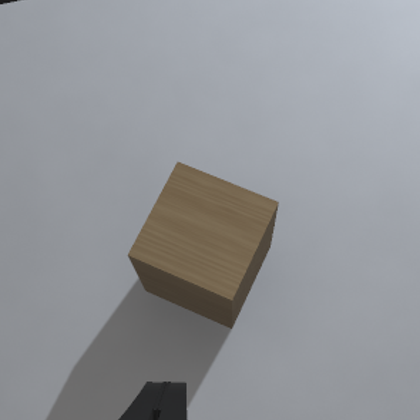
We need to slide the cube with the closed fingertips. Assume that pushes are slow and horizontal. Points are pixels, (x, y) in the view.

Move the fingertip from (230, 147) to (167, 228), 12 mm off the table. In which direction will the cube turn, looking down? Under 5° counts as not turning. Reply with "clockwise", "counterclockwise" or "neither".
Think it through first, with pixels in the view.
In the view, it goes mostly down.
The center of mass is at (206, 250). Projected to the push's height, it's at (207, 259).
The push's line passes left of the center of mass.
Pushing down, left of the center of mass, turns it counterclockwise.
Answer: counterclockwise
